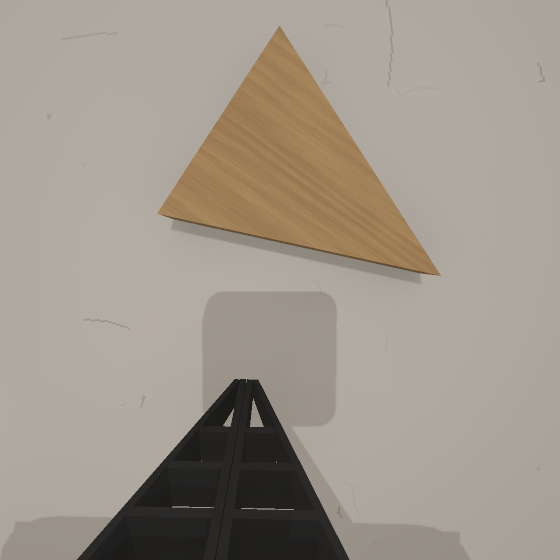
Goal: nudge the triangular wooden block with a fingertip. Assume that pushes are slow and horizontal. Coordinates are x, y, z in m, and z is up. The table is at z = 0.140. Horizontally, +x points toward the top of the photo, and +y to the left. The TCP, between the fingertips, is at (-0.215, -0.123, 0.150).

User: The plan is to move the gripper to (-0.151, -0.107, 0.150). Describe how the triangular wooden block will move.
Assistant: It slides, and turns clockwise by about 25° (seen from above).

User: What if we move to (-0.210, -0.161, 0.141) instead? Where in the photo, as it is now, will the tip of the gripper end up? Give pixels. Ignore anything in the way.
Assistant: (365, 363)

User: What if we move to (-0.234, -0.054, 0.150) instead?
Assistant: (24, 446)
